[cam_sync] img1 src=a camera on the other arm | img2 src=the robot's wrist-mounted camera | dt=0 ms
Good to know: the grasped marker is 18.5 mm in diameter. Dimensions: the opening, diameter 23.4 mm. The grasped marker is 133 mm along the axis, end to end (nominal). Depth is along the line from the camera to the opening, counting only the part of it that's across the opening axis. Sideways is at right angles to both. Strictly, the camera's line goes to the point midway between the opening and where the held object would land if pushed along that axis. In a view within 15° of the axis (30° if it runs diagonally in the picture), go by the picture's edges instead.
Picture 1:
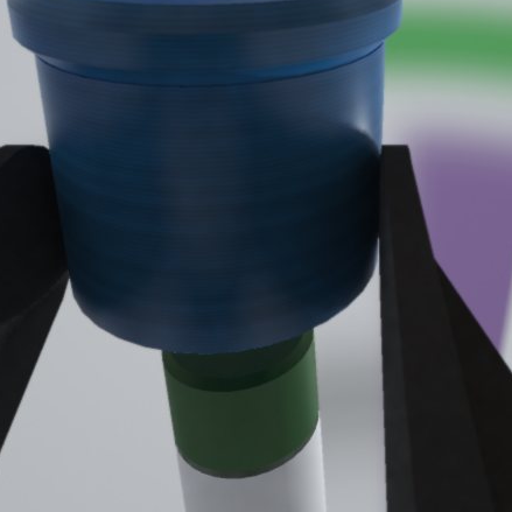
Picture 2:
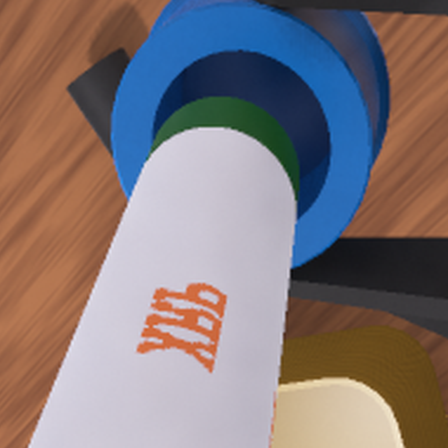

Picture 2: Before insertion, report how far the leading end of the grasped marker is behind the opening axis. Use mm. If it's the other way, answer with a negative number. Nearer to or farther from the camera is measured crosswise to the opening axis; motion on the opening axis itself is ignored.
0.5
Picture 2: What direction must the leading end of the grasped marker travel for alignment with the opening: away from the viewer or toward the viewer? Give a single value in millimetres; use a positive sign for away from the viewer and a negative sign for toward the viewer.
-0.5
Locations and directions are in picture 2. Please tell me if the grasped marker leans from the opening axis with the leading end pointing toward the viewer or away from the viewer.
Toward
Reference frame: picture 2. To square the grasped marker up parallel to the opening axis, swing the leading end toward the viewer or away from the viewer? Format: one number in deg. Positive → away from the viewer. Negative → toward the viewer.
2
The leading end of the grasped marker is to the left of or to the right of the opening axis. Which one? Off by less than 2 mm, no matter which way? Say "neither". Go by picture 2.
neither
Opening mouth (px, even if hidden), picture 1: [230, 250]
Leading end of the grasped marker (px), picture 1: [238, 329]
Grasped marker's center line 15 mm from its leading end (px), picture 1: [248, 427]
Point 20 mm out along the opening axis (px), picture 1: [238, 385]
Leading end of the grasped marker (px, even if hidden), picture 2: [224, 173]
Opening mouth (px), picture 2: [241, 147]
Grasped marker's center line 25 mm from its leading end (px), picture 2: [206, 247]
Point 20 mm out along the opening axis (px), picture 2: [221, 189]
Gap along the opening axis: 11.9 mm
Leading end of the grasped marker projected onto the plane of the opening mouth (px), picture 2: [236, 149]
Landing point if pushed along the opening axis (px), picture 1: [233, 246]
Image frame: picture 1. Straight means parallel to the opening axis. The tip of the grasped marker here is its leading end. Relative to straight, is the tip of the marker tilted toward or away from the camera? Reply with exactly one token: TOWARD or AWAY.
AWAY
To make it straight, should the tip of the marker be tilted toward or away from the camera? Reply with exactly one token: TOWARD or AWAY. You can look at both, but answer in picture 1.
TOWARD
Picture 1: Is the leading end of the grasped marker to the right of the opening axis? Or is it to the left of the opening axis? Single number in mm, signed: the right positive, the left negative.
0.4
